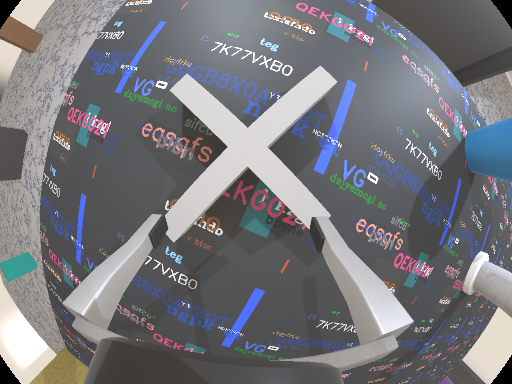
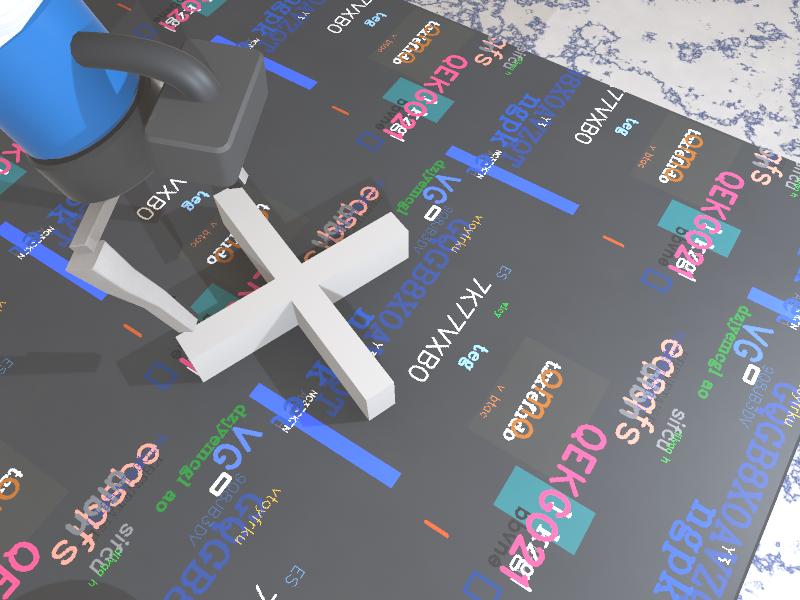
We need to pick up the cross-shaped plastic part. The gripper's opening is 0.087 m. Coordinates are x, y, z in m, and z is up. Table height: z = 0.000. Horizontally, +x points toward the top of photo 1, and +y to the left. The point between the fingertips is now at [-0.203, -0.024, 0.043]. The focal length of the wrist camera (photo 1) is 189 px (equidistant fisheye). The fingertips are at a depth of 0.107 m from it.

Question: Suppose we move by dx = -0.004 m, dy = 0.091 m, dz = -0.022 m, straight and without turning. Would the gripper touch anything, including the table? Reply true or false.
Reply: true

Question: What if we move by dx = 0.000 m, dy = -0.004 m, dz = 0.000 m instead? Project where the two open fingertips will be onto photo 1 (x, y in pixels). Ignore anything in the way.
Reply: [172, 222] and [316, 223]
